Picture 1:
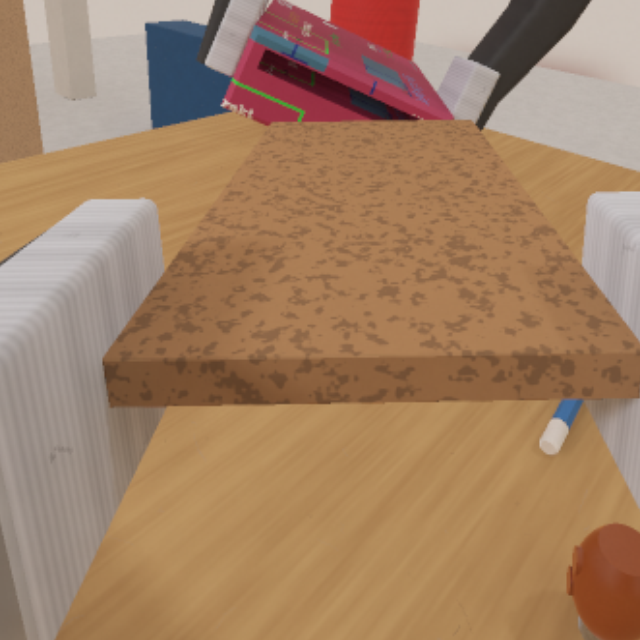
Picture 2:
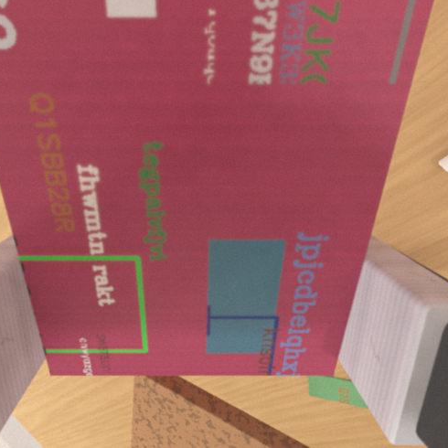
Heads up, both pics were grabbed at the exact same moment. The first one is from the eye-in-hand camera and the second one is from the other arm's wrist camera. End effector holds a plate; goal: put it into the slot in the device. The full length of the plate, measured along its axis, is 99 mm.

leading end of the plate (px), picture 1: x=372, y=130
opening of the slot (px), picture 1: x=345, y=96
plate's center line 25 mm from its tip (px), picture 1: x=372, y=158
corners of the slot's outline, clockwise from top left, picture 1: x=265, y=48, x=429, y=123, x=420, y=141, x=256, y=68
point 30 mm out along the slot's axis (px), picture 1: x=350, y=129
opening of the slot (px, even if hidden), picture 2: x=189, y=351
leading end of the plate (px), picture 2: x=214, y=404
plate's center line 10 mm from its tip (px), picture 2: x=209, y=429
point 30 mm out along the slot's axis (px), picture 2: x=189, y=429
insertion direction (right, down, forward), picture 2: [0.00, -0.93, -0.38]
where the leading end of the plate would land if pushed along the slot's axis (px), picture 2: x=216, y=349
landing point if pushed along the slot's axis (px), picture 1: x=366, y=108

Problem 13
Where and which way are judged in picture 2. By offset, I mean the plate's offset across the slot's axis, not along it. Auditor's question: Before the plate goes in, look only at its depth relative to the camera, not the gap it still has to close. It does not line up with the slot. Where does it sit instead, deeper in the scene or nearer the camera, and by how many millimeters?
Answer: Deeper in the scene, 1 mm

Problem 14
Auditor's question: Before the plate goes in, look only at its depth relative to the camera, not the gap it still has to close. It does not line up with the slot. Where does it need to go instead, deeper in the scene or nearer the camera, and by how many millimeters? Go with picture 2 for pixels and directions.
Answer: Nearer the camera, 1 mm

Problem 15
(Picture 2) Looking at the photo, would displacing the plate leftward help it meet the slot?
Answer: Yes

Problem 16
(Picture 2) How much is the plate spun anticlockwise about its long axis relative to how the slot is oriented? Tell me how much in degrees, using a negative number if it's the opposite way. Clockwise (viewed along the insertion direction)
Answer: 27

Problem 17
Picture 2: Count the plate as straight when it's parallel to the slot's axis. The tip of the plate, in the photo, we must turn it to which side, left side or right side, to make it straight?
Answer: left

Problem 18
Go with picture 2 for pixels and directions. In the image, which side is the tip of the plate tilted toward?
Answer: Right

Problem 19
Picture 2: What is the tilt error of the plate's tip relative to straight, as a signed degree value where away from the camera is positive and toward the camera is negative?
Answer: +3°

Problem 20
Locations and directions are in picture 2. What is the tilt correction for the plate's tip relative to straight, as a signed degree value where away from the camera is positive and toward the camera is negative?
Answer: -3°
